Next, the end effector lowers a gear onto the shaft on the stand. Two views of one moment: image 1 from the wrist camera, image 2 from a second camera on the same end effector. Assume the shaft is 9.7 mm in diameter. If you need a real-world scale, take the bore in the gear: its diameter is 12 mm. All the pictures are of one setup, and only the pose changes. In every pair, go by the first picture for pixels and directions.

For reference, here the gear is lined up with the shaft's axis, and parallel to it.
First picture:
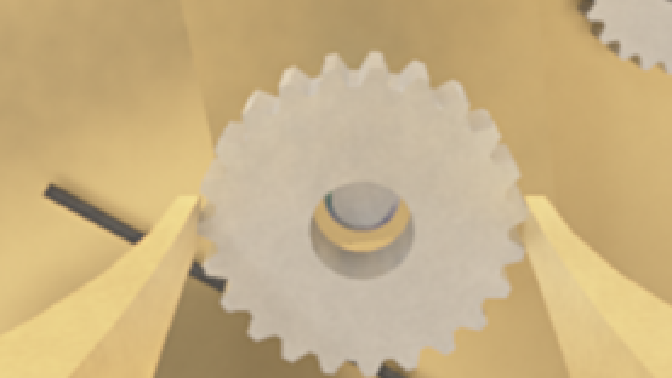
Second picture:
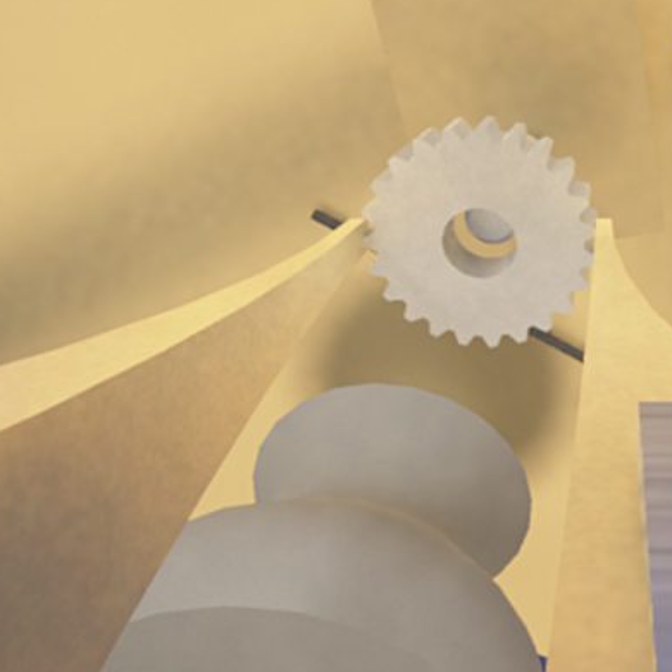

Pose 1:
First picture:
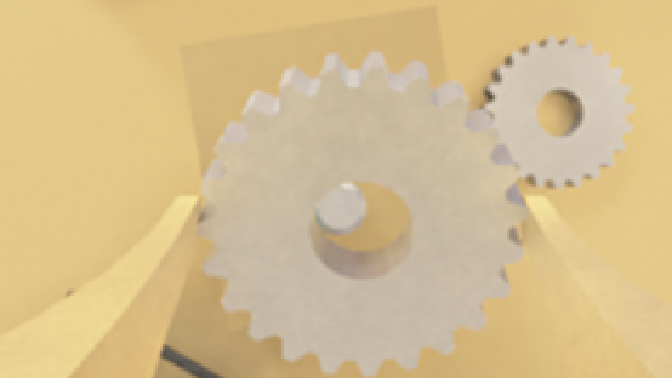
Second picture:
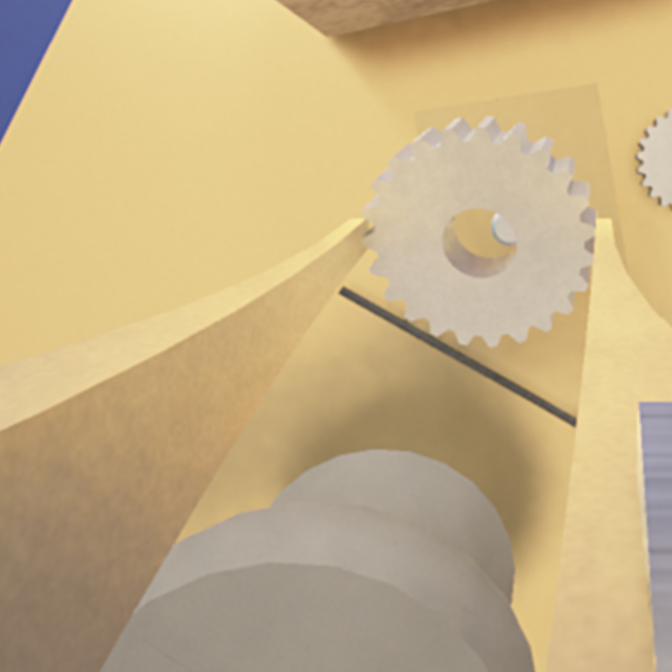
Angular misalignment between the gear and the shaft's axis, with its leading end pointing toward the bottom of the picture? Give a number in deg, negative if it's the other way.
-18
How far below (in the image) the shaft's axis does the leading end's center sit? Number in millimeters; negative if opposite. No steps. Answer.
-2.0

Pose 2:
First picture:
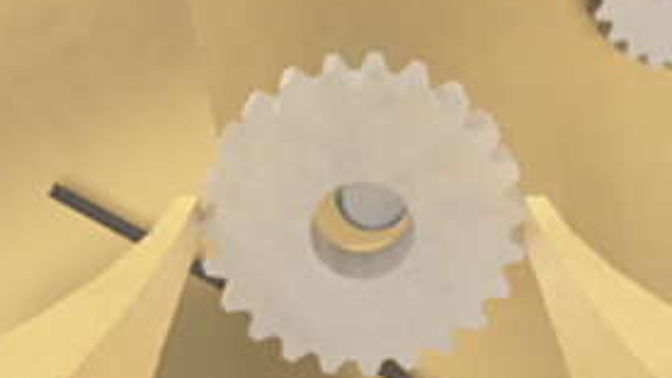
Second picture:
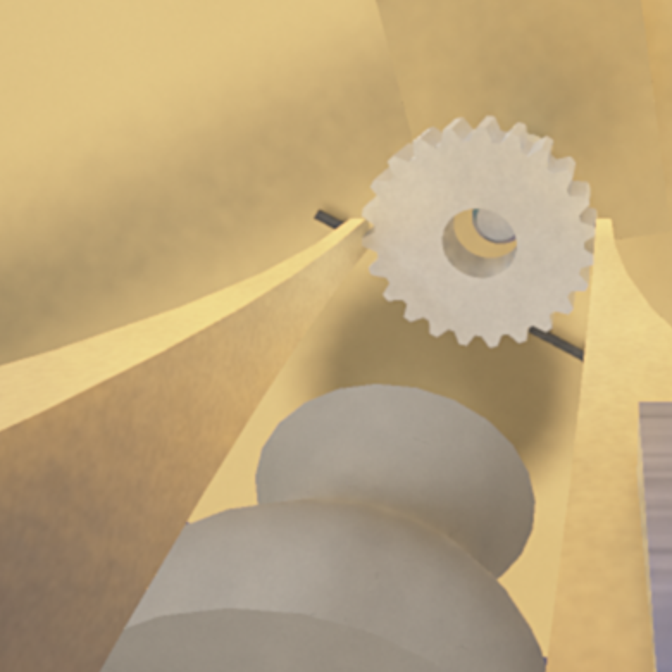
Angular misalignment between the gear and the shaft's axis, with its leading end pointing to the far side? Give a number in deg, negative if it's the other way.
0
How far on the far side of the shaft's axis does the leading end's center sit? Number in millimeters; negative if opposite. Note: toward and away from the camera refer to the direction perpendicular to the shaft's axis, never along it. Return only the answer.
0.2
